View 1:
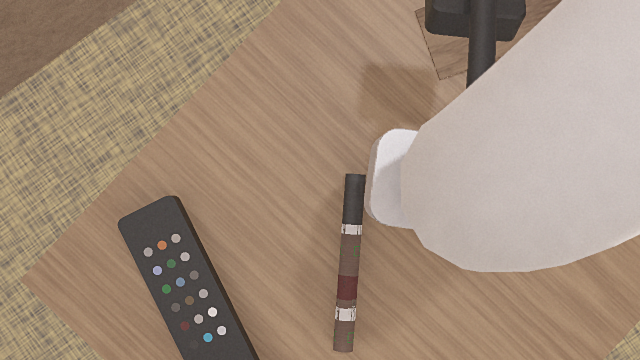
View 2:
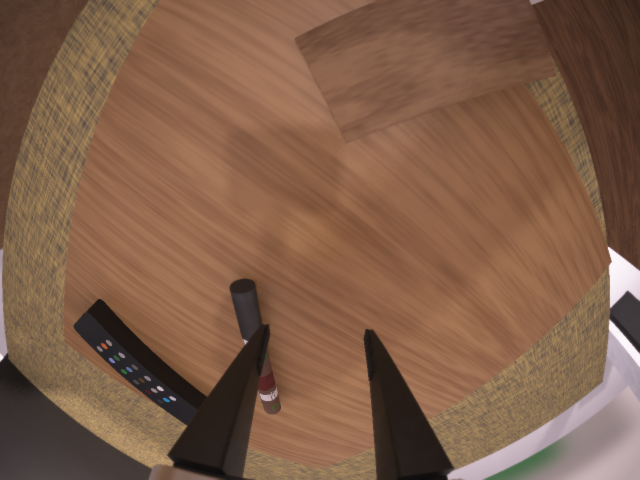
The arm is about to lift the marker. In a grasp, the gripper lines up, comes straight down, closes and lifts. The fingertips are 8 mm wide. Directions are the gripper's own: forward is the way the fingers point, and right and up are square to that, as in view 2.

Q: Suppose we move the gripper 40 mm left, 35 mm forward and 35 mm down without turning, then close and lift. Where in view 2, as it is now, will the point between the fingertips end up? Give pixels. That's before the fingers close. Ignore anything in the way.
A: [259, 329]

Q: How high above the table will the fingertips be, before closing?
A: 6 mm

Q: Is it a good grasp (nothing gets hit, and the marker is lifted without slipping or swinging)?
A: Yes.

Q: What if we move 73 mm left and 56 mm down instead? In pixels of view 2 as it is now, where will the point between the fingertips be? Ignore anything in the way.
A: [204, 379]
